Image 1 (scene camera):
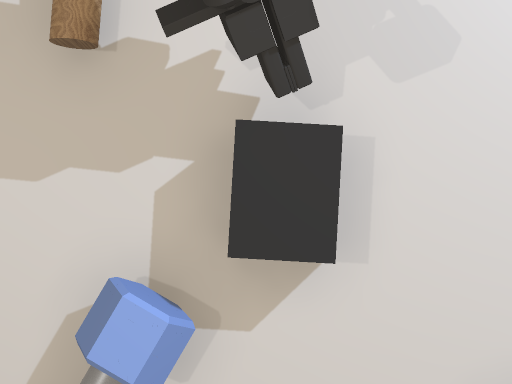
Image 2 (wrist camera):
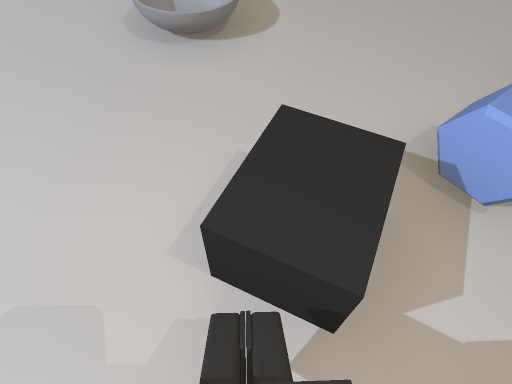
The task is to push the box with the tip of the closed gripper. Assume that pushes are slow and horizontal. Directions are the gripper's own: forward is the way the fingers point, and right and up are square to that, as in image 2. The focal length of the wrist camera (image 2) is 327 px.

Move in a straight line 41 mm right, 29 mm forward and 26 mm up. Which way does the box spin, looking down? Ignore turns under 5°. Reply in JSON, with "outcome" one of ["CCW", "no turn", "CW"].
{"outcome": "CCW"}

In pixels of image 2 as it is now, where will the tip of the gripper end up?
(349, 233)

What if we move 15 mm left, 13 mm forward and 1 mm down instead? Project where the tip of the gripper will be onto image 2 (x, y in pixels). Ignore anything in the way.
(201, 325)
